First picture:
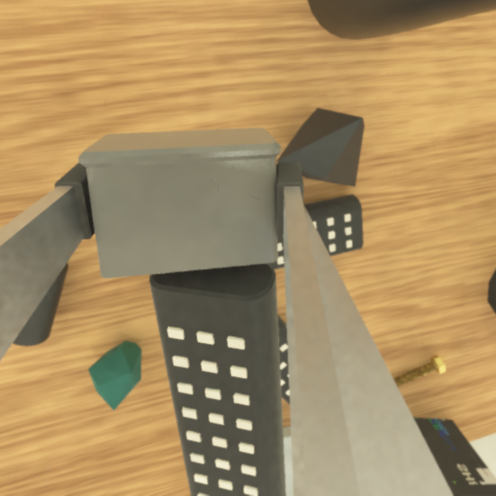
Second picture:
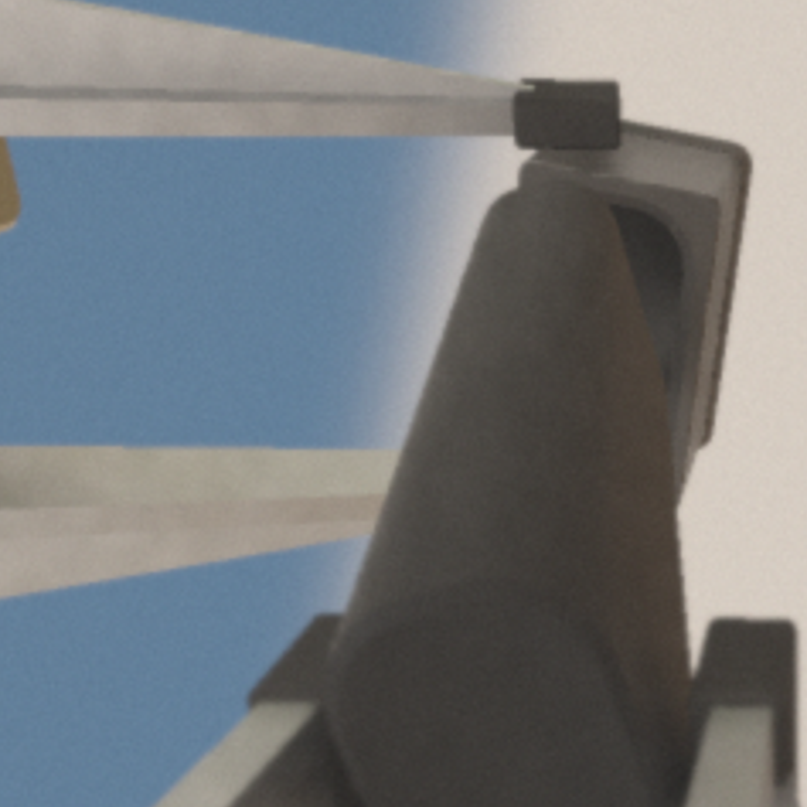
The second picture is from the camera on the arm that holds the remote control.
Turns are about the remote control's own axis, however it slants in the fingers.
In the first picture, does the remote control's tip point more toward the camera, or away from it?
toward

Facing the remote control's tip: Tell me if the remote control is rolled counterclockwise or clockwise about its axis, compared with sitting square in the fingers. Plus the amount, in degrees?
clockwise, 13°

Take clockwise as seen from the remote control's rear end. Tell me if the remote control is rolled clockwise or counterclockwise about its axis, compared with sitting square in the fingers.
counterclockwise

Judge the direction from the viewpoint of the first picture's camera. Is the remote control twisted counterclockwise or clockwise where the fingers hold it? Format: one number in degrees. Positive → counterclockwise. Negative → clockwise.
-13

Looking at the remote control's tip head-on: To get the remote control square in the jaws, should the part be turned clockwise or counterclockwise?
counterclockwise
